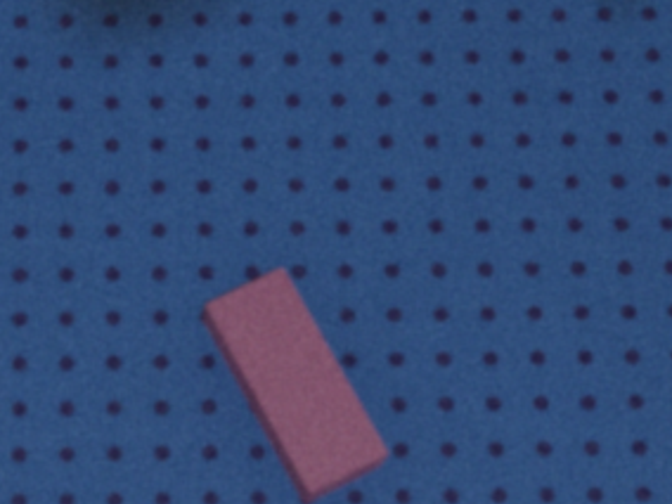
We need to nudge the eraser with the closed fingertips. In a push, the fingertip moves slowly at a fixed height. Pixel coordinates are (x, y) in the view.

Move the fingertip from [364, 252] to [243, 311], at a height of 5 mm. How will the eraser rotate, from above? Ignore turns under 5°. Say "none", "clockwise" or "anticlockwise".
anticlockwise

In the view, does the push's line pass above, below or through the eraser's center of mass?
Above it

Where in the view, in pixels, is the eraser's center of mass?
[293, 386]
